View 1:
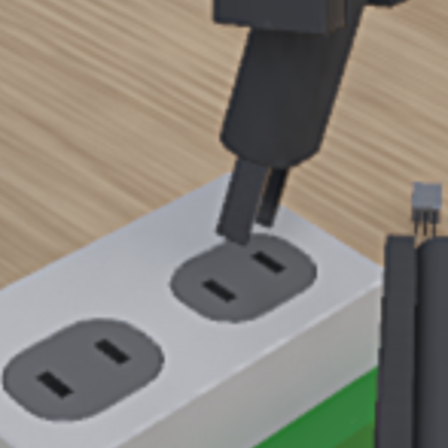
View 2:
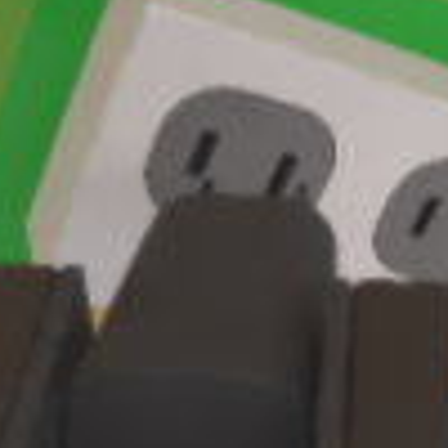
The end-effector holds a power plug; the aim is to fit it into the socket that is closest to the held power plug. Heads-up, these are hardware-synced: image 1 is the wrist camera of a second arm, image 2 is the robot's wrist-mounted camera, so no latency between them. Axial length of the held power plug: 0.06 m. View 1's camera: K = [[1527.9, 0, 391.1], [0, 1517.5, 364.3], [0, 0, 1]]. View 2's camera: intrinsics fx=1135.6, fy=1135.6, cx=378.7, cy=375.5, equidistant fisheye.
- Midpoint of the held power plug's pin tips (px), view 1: (244, 231)
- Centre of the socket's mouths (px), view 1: (244, 276)
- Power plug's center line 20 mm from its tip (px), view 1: (273, 133)
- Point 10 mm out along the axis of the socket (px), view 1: (243, 234)
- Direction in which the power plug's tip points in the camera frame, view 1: [-0.31, 0.86, 0.41]
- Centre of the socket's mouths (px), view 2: (242, 165)
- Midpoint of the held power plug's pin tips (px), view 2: (256, 201)
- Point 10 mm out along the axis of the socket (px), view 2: (258, 198)
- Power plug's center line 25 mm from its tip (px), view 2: (233, 277)
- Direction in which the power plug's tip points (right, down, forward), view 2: [0.01, -0.50, 0.87]
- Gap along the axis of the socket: 10.5 mm
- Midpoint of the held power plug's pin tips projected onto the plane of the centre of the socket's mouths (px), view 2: (239, 166)
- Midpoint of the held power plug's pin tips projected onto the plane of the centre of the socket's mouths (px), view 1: (244, 275)
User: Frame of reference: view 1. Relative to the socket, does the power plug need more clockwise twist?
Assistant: Yes.
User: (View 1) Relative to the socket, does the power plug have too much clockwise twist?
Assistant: No.
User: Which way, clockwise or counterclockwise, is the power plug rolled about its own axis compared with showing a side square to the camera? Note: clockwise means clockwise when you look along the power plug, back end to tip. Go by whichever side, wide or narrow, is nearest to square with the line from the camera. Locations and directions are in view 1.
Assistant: Clockwise
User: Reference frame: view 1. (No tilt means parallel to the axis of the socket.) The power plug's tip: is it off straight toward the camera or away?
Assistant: Toward, by 15°.
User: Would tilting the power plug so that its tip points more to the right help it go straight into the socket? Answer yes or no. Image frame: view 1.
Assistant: yes
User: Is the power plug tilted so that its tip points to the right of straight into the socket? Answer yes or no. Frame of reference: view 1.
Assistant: no
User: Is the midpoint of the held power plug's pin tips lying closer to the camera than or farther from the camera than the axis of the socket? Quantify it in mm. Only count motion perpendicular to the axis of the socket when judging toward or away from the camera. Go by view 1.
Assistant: 0.3 mm farther
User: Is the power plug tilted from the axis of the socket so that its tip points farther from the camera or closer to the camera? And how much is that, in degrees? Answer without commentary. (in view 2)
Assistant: 16 deg farther
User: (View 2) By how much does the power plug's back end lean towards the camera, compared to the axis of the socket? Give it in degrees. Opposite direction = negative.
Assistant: +16
